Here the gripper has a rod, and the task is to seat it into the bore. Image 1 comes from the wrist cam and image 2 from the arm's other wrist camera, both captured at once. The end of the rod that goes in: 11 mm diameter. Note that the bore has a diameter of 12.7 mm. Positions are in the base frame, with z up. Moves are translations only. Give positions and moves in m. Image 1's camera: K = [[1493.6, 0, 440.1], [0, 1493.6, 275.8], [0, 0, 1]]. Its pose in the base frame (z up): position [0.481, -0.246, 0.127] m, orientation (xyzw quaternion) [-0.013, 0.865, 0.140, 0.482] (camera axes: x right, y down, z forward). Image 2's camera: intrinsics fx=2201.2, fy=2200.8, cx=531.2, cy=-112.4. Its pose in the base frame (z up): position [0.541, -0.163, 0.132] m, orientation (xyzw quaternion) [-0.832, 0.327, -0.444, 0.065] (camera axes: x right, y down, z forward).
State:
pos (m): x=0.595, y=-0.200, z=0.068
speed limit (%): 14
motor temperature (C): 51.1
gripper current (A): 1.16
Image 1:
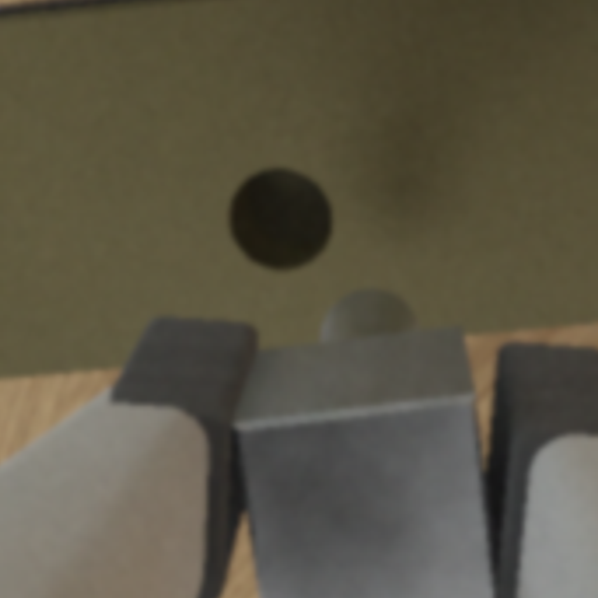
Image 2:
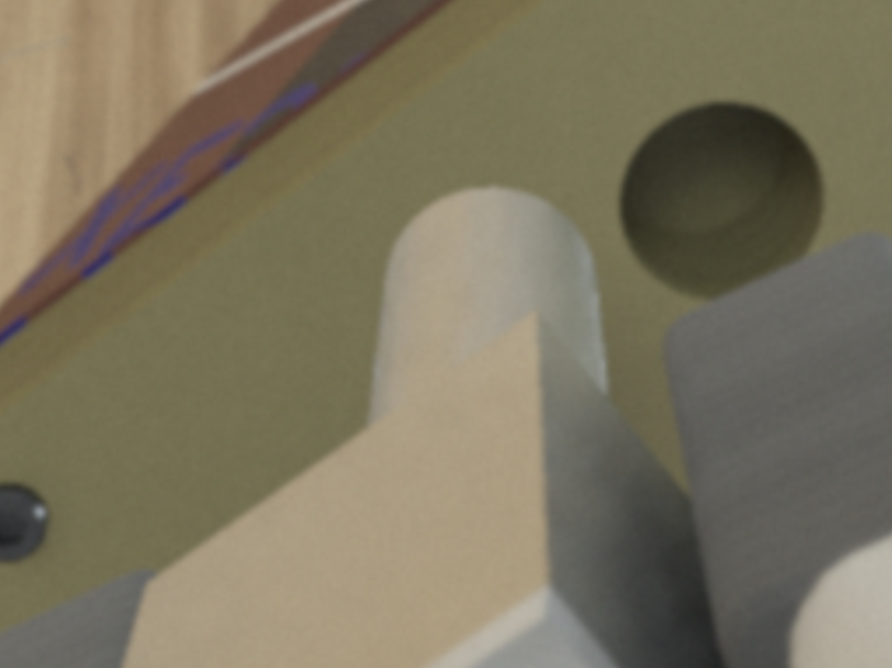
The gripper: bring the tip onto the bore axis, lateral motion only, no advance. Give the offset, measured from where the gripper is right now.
x=0.007, y=-0.010, z=0.009
